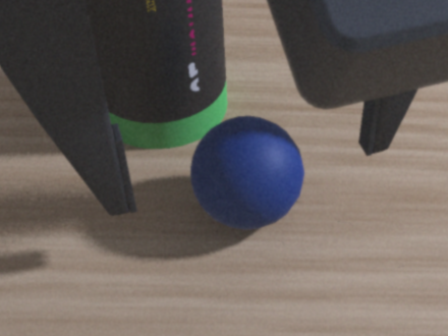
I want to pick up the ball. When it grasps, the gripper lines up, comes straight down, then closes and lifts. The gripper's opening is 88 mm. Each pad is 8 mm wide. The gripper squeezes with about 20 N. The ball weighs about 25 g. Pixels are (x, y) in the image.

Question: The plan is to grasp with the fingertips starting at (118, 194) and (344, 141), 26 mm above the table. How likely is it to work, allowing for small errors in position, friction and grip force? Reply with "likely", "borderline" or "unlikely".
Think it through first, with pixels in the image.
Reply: Way in: clear.
The fingers overlap it by 17 mm from their tips.
Width at the pads: 41 mm
Once gripped, the pads press on it about 10° from head-on.
Weight: about 25 g
Center of mass: (247, 173), 0 mm horizontally from the middle of where it's gripped
The pads can hold that.
Answer: likely
